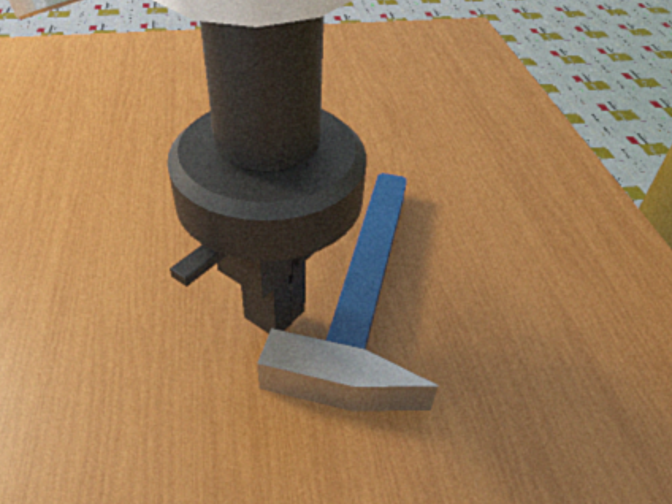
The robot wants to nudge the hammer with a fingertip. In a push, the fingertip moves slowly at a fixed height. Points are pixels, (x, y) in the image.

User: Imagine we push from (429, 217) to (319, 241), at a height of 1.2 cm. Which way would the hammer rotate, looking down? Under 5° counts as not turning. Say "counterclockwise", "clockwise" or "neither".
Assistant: counterclockwise
